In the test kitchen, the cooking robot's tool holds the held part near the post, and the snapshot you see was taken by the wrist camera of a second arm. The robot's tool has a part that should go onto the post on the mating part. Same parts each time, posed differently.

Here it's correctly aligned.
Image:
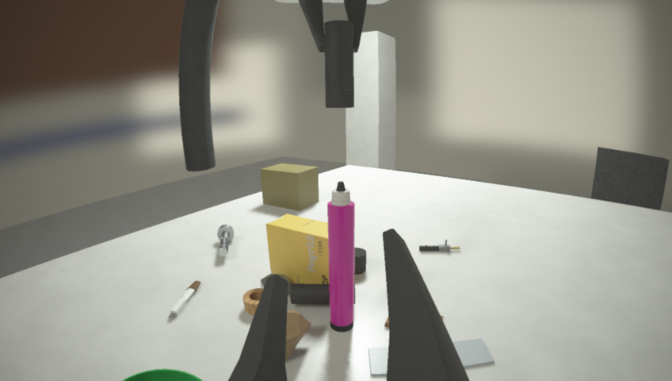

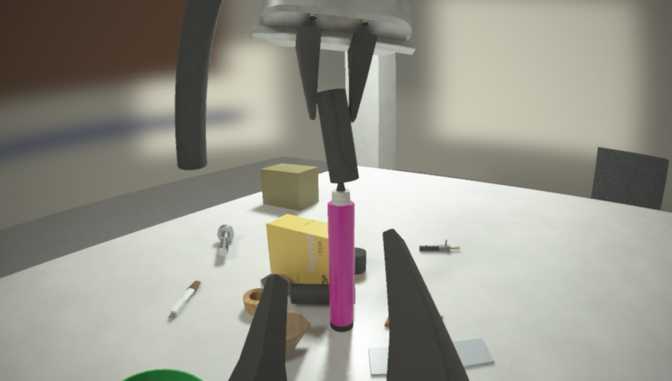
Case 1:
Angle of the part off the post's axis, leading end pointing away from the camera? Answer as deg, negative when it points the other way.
-4
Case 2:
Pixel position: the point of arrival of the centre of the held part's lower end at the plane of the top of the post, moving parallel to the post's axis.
(344, 187)

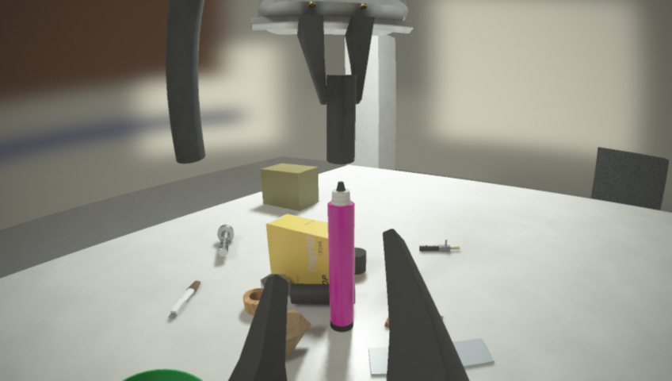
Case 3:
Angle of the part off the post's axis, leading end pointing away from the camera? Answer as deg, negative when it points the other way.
7
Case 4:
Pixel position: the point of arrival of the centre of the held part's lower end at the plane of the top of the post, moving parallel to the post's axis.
(340, 181)

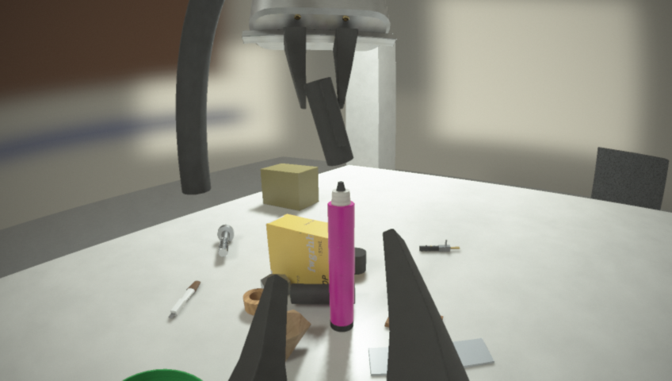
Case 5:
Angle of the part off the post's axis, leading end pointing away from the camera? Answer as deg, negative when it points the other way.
2
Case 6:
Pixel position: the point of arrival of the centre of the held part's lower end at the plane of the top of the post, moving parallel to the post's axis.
(340, 180)

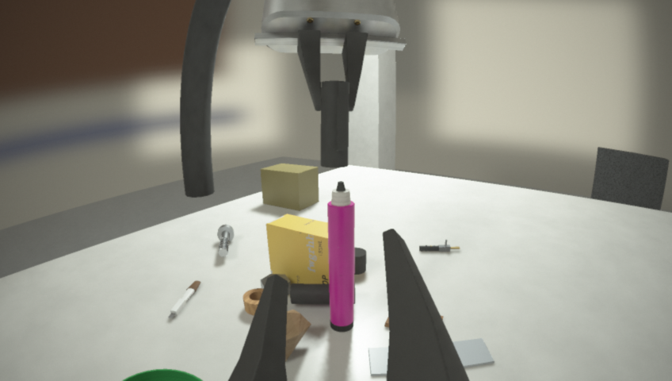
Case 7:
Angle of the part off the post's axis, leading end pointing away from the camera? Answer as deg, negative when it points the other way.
-3
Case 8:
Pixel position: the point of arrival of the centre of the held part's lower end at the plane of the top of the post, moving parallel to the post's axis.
(334, 180)

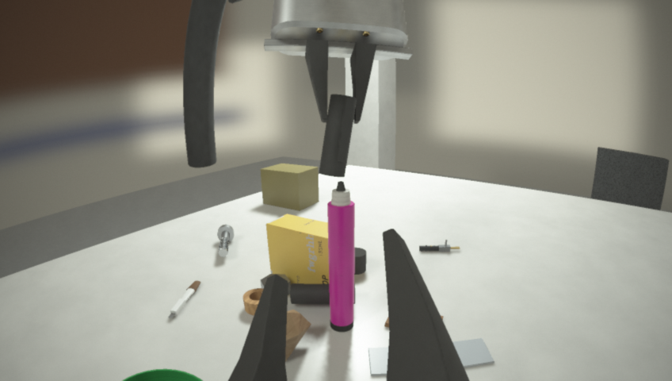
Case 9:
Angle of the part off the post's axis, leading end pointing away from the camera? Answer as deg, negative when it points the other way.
-7
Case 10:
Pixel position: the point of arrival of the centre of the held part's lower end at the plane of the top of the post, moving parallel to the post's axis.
(331, 177)

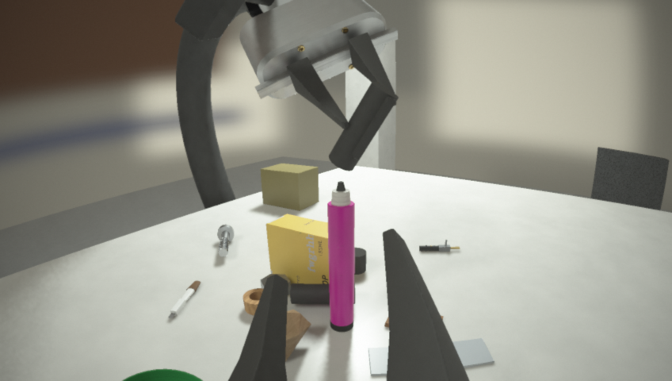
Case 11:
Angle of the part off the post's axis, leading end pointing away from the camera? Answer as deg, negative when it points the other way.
17
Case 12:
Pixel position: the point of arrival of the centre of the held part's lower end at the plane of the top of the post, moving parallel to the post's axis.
(341, 182)

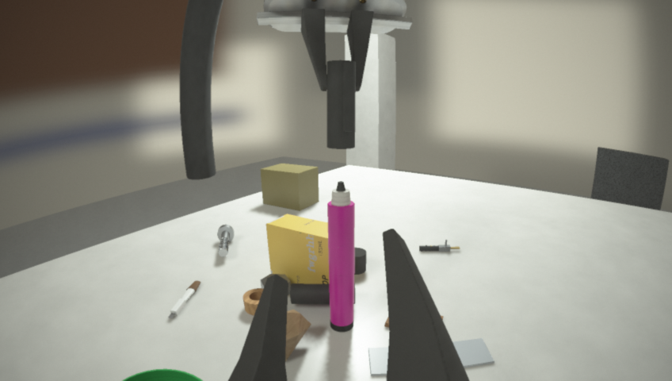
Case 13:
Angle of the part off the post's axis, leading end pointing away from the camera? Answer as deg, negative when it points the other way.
0
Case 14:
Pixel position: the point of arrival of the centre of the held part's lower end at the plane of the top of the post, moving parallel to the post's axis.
(341, 181)
